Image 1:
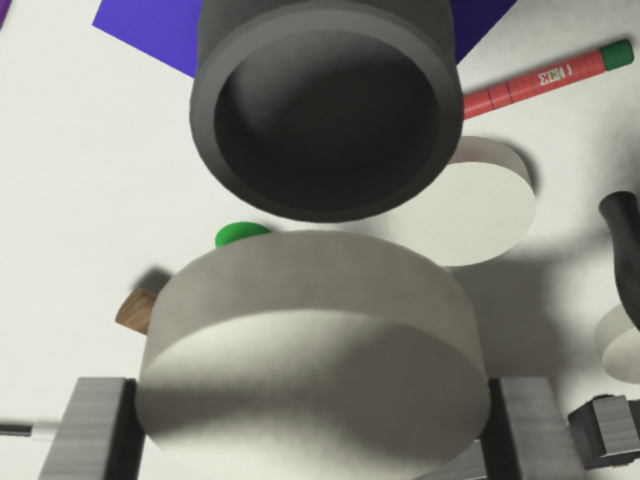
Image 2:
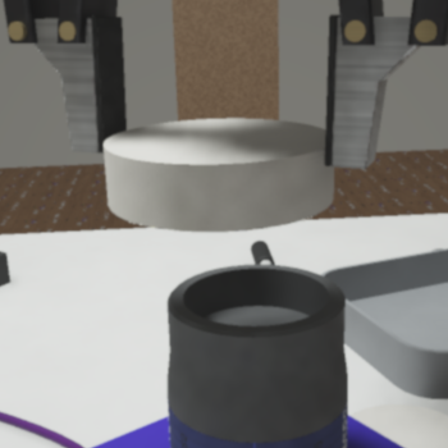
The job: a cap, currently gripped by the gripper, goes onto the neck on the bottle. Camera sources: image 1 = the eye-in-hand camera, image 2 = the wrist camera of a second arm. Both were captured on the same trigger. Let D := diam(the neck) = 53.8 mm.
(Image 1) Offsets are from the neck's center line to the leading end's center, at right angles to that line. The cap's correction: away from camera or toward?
Toward the camera.
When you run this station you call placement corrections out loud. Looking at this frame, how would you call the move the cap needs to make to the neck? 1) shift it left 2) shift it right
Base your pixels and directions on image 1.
2
